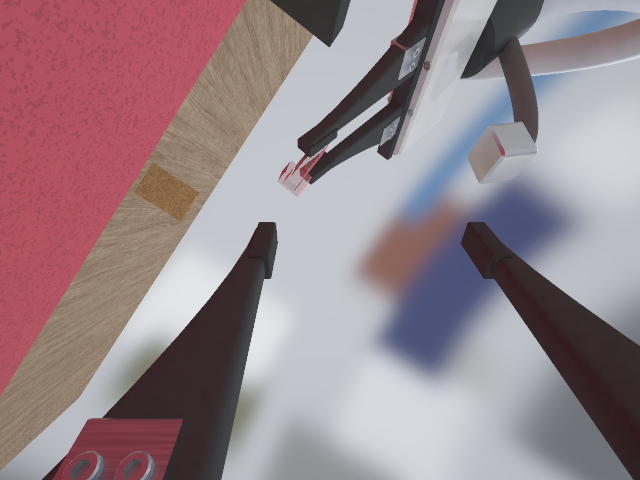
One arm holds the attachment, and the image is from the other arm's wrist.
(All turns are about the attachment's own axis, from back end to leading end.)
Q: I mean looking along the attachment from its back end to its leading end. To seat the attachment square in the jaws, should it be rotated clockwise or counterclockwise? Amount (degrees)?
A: 20° clockwise
